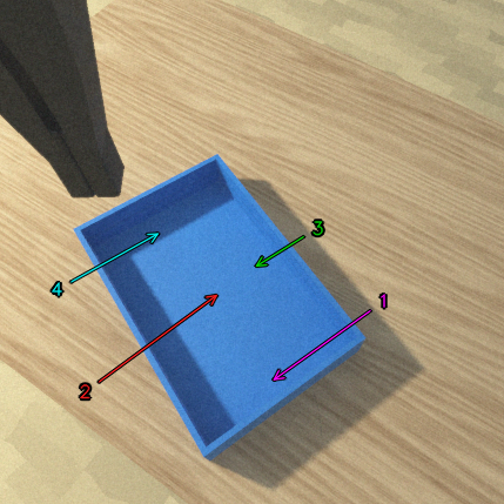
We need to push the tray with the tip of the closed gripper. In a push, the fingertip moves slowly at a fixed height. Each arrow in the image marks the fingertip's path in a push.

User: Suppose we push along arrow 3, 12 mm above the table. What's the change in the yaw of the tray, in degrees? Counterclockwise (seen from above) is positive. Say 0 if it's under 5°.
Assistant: 0

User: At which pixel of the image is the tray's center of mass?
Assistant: [215, 292]

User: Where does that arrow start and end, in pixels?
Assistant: From [303, 236] to [256, 265]
